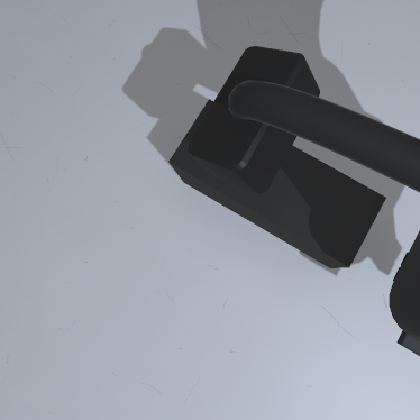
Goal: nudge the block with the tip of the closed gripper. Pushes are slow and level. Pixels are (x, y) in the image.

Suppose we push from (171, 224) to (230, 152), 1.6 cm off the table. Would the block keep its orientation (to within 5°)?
No
